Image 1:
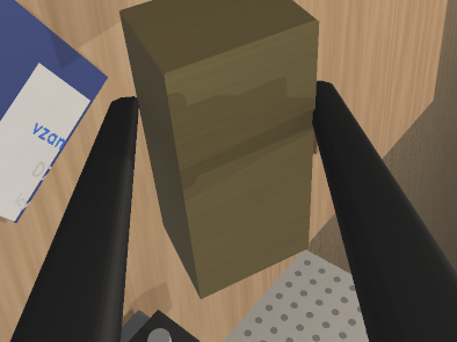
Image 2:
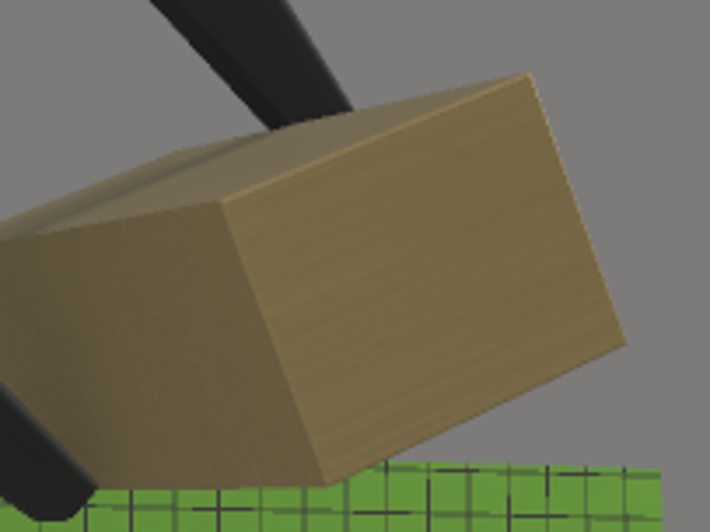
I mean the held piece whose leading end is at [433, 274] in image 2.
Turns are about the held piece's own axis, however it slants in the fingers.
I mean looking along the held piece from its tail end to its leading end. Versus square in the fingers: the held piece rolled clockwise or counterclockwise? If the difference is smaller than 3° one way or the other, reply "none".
Counterclockwise
